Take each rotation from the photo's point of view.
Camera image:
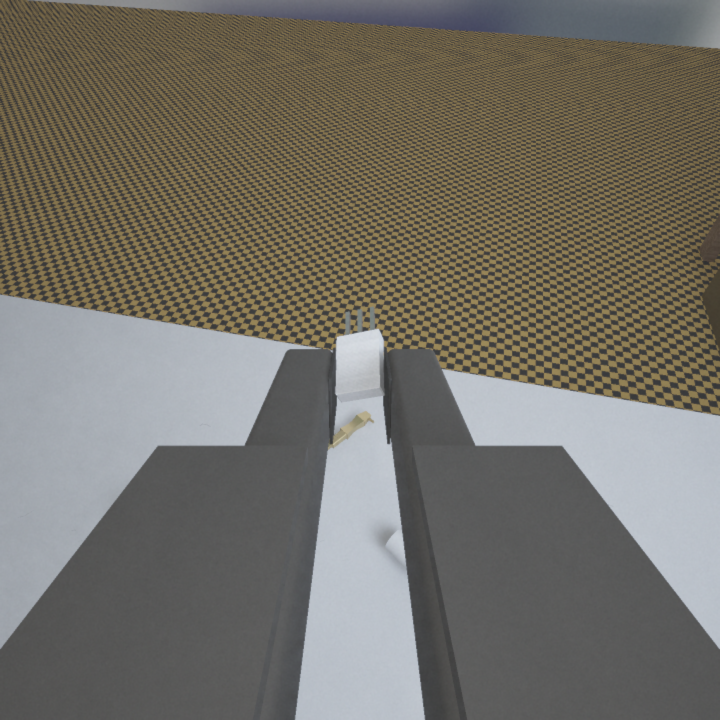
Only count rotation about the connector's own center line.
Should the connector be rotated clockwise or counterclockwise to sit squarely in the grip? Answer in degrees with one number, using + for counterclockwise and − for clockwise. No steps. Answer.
-18
